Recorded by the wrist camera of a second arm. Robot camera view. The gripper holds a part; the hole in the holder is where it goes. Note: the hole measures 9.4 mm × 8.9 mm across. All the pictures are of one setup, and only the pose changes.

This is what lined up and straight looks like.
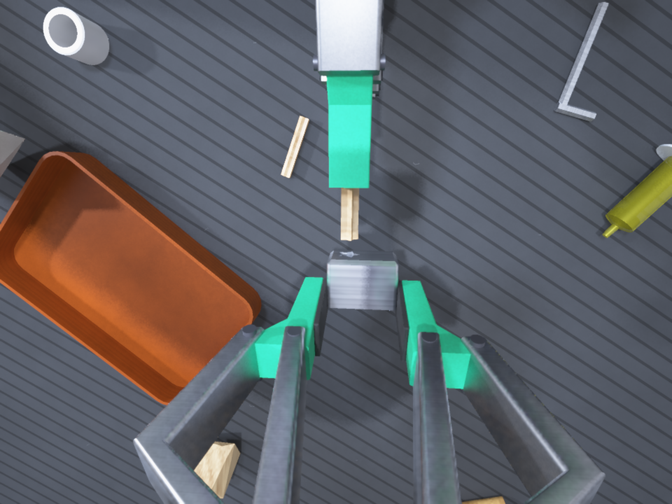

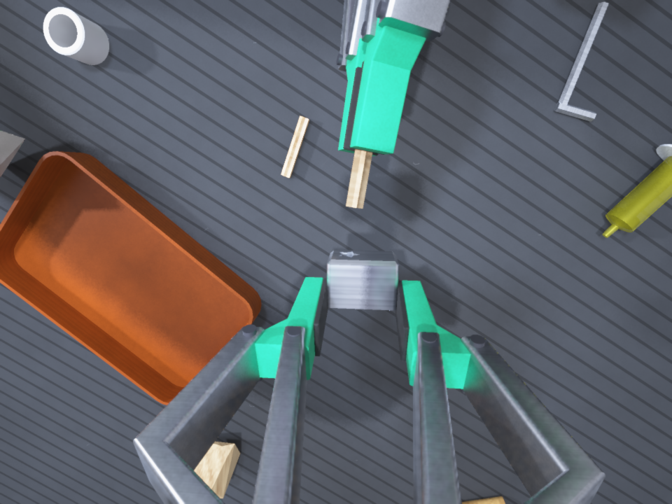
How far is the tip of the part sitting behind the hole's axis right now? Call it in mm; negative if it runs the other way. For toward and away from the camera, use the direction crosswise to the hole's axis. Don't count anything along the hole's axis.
-0.3

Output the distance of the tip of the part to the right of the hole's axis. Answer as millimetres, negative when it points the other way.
1.8

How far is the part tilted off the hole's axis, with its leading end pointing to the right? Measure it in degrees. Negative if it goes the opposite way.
-9

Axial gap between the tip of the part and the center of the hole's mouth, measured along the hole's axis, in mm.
20.4 mm

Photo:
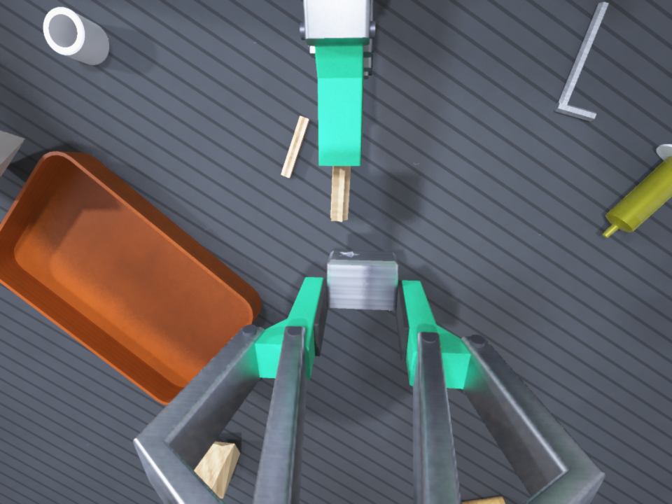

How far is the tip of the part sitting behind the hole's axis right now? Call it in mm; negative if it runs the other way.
0.5

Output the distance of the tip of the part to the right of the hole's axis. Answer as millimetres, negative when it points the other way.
-4.4

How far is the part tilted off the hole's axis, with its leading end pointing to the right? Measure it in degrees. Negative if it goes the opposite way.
-2

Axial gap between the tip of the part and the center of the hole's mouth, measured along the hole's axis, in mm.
15.0 mm

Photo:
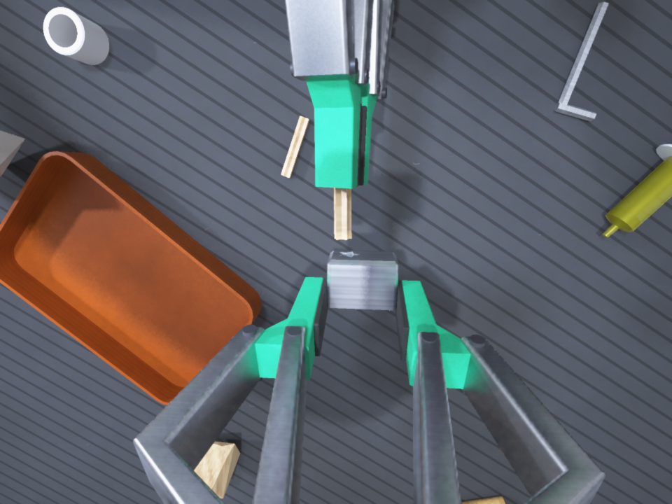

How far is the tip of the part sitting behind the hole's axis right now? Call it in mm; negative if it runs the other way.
1.0

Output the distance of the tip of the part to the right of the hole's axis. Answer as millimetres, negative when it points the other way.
-2.6

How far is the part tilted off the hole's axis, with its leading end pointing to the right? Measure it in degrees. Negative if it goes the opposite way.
1

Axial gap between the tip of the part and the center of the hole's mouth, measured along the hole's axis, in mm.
6.6 mm

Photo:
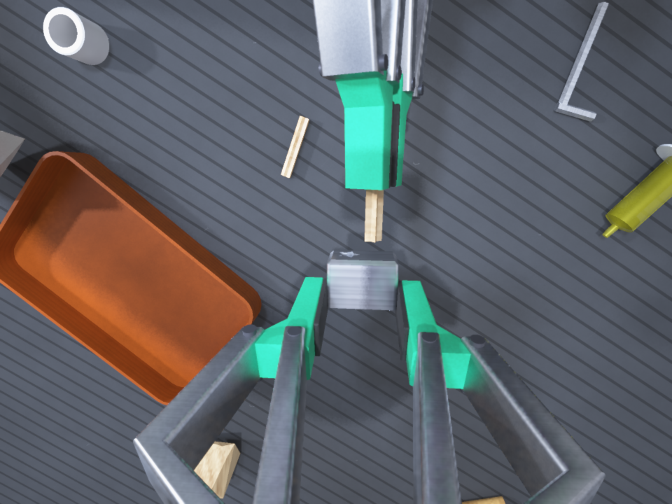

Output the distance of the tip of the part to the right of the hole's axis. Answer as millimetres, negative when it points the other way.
10.1

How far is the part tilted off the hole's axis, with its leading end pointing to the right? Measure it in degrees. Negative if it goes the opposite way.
0

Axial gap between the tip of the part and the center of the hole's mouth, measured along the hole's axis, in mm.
6.4 mm

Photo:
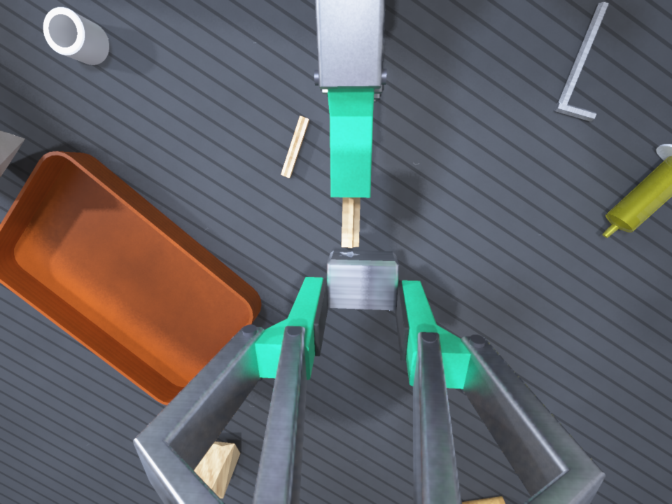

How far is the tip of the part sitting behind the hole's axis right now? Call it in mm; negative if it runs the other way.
-1.7

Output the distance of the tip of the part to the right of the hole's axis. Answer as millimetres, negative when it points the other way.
0.4

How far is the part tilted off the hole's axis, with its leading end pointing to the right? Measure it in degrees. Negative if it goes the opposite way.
-1

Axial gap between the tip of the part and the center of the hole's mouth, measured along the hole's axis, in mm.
4.0 mm

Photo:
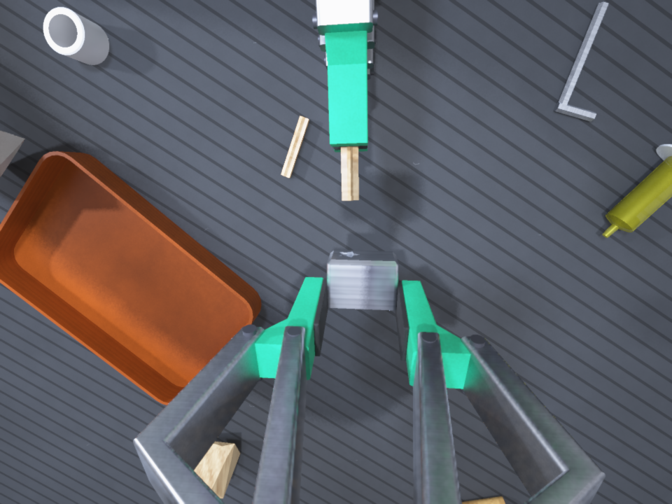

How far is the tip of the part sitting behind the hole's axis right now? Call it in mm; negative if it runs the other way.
10.8

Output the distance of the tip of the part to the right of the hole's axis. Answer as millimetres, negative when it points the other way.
0.4

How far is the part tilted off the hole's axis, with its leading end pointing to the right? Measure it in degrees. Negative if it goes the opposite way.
2

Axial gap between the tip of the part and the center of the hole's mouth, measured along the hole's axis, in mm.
21.9 mm

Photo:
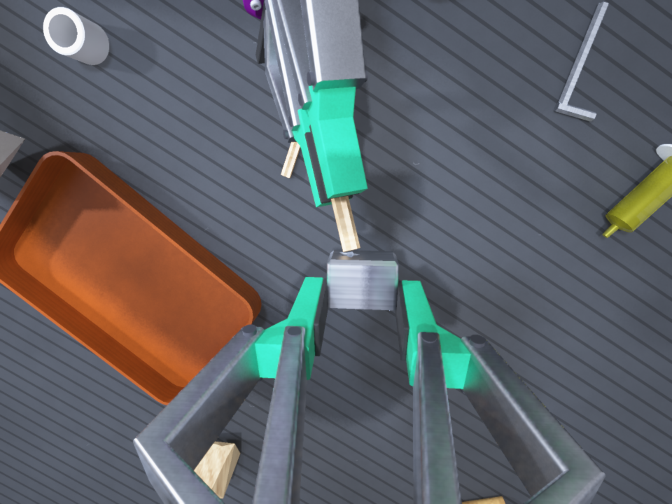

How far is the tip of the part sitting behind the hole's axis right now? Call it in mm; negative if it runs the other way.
0.0

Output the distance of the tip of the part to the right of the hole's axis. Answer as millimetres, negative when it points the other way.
1.4

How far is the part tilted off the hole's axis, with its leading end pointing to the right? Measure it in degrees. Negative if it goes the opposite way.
14

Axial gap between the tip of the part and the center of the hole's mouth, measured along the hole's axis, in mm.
2.1 mm
